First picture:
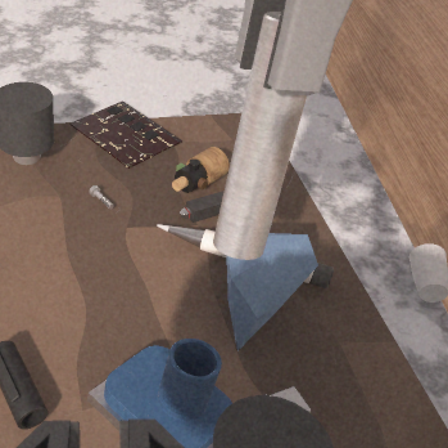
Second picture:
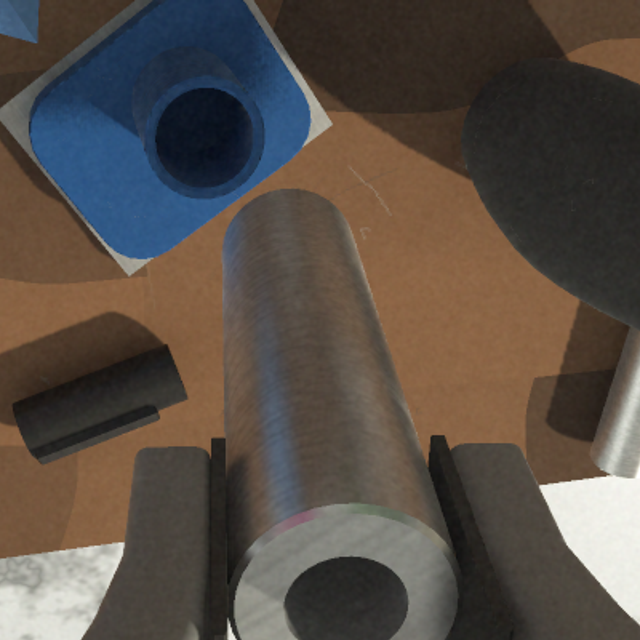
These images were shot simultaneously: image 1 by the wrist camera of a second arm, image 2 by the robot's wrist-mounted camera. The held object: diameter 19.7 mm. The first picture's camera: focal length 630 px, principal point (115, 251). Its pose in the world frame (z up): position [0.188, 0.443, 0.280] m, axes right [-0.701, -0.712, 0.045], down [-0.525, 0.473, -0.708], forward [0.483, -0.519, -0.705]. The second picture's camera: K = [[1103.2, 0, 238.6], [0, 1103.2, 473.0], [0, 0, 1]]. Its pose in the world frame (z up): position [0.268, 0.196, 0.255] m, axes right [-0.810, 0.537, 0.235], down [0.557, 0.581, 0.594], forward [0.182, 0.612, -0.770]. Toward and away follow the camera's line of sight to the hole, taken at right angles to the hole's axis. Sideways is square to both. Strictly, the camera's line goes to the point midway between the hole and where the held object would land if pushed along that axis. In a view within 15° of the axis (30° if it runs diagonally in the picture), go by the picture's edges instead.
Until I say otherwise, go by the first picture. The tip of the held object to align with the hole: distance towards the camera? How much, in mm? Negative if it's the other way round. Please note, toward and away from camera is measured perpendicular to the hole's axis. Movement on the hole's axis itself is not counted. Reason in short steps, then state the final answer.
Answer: The first picture: tip at (238, 246), hole at (195, 357)
The second picture: tip at (288, 254), hole at (205, 140)
Let g be the gap along the axis, d the offset away from the first picture's camera, and s the offset to the right in the first picture
s ≈ 2.2 mm
In the first picture it looks 45.9 mm out along the axis: 0.68 g + 0.73 d = 45.9
In the second picture it looks 20.1 mm out along the axis: 0.29 g - 0.8 d - 0.52 s = 20.1
Solving: g = 69.1 mm, d = -1.5 mm
So: -1.5

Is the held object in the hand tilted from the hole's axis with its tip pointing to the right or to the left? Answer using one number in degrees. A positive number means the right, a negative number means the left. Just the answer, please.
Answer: 4

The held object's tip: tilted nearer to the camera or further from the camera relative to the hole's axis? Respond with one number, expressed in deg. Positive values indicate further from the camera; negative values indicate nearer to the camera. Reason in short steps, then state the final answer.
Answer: Tip at (238, 246)
50 mm back along its center line: (269, 122)
If it were straight, that would be at (276, 131)
The difference has a component of 8.7 px further from the camera
At about 1.31 px/mm, that's 8.7 / 1.31 = 6.6 mm
Its tail end leans asin(6.6 / 50) = 8° that way, so its tip points nearer to the camera
So: -8
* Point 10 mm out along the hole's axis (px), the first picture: (200, 343)
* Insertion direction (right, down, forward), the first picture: [-0.13, 0.76, 0.63]
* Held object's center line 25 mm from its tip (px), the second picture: (299, 321)
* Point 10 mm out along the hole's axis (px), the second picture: (212, 153)
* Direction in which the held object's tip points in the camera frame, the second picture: [-0.02, -0.52, 0.86]
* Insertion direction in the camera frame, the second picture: [-0.17, -0.52, 0.84]
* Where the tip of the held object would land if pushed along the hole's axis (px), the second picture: (218, 134)
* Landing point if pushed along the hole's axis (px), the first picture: (199, 362)

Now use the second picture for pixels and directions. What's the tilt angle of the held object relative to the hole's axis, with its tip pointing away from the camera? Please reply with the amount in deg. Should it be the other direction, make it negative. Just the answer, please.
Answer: 5
